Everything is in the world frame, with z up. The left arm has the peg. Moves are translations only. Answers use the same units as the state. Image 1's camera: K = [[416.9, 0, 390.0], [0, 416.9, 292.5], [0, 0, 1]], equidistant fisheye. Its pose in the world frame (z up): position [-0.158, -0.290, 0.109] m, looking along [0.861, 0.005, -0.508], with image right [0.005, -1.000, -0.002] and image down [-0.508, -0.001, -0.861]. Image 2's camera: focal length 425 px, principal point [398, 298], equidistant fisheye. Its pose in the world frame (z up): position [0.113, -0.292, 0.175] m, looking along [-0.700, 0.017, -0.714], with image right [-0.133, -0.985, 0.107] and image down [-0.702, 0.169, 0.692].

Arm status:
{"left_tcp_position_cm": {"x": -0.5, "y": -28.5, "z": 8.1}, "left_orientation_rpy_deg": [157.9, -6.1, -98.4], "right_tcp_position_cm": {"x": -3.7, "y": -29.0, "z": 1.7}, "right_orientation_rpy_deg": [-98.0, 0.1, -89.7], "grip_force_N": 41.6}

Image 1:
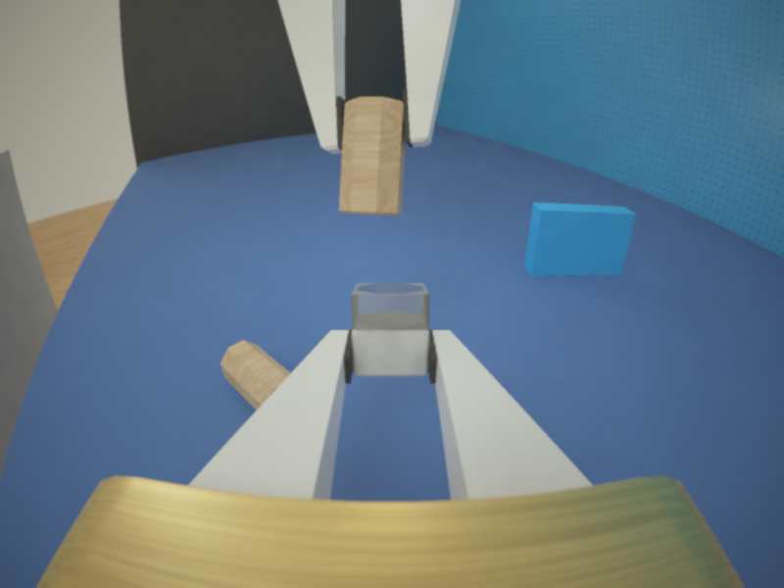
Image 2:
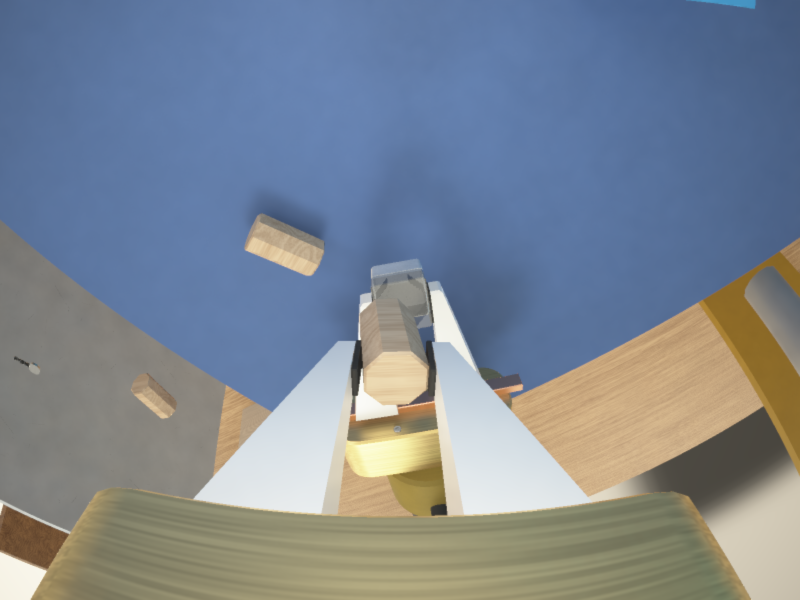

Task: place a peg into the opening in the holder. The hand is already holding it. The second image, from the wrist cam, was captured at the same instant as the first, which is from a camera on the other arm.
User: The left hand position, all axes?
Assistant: {"x": -0.5, "y": -28.5, "z": 8.1}
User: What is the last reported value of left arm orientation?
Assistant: [157.9, -6.1, -98.4]
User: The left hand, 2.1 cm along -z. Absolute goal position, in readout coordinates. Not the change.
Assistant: {"x": -0.5, "y": -28.5, "z": 6.0}
